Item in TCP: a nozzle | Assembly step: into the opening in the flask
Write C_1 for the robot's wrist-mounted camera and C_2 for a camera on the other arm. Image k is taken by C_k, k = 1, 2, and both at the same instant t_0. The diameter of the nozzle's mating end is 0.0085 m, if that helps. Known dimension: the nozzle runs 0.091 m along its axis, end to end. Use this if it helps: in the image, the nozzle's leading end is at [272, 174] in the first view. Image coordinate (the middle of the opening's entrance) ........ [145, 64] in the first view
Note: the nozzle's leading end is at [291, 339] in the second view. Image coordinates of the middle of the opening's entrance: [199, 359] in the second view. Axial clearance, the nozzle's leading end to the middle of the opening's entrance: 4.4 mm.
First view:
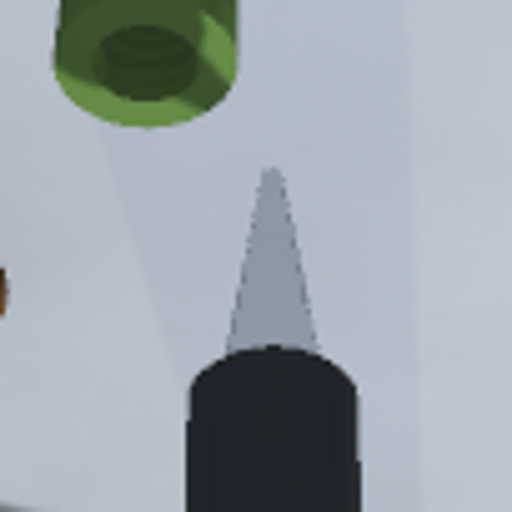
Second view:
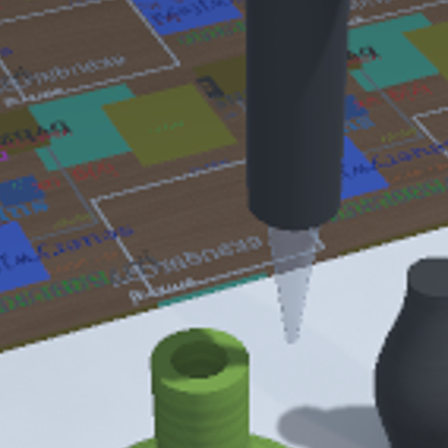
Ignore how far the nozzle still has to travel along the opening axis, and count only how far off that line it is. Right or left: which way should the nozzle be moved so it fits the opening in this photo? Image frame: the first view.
left
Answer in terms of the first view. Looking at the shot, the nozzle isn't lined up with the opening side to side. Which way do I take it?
Left
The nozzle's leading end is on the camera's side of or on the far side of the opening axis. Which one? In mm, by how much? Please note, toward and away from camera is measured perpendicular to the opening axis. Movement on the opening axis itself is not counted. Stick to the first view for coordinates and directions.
Far side, 9.2 mm
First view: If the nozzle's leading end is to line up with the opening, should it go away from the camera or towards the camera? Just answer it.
Towards
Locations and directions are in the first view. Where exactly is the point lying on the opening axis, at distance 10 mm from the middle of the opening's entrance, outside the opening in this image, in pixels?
[140, 143]
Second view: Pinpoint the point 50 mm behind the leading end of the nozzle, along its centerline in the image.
[296, 41]
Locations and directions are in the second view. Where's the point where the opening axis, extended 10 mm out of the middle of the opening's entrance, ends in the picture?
[197, 308]
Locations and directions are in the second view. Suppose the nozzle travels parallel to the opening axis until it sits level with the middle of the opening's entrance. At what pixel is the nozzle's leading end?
[291, 361]
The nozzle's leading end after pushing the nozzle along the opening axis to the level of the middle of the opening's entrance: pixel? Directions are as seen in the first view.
[272, 141]
